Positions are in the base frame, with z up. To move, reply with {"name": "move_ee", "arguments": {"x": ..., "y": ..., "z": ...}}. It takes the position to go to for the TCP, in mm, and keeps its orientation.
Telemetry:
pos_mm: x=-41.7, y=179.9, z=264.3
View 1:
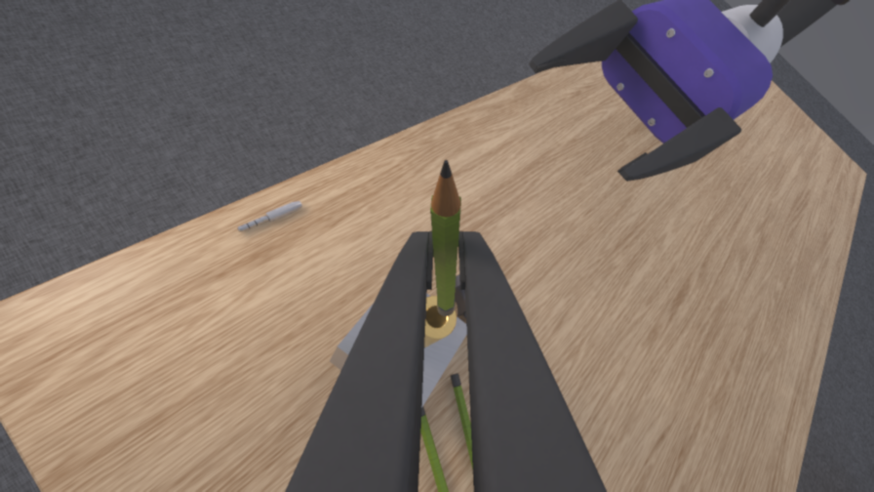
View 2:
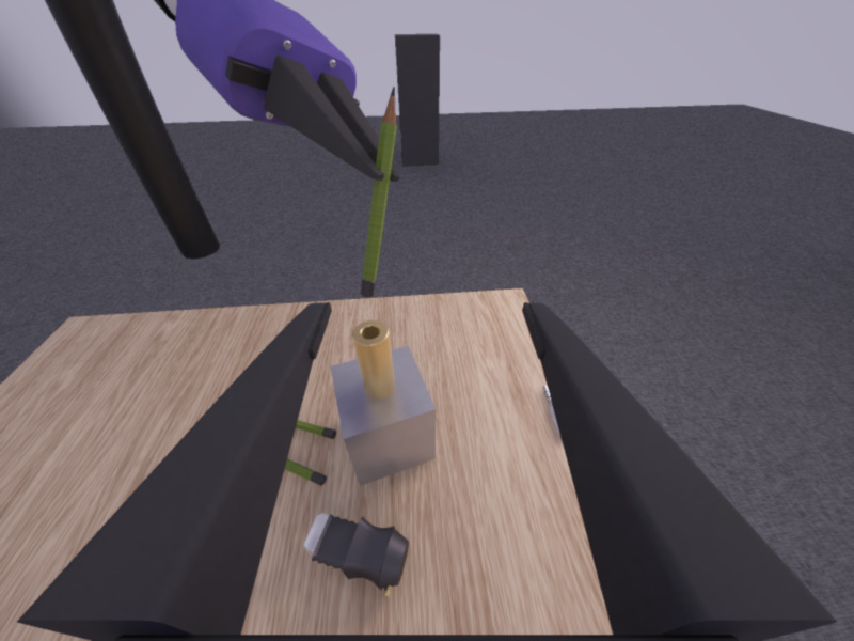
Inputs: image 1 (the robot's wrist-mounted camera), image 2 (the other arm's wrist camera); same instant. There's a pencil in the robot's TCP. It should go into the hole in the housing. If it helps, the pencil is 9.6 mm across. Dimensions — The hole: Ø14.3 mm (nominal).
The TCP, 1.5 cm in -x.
{"name": "move_ee", "arguments": {"x": -56.7, "y": 179.9, "z": 264.3}}
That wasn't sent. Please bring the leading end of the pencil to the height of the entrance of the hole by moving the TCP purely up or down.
{"name": "move_ee", "arguments": {"x": -41.7, "y": 179.9, "z": 233.5}}
